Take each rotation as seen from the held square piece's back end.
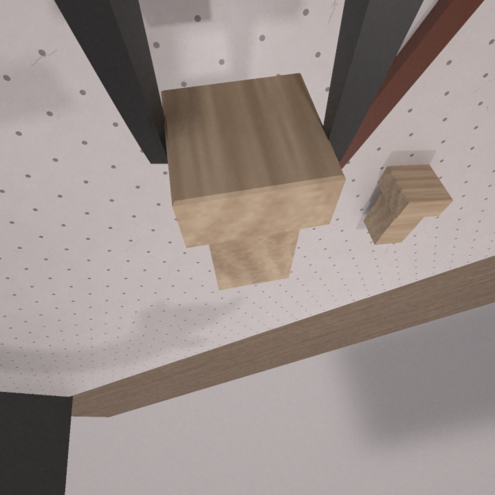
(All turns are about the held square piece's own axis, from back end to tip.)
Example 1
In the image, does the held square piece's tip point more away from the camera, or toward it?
away

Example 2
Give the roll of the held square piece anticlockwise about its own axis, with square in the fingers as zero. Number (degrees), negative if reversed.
11

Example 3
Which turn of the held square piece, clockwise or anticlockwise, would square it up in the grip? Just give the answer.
clockwise
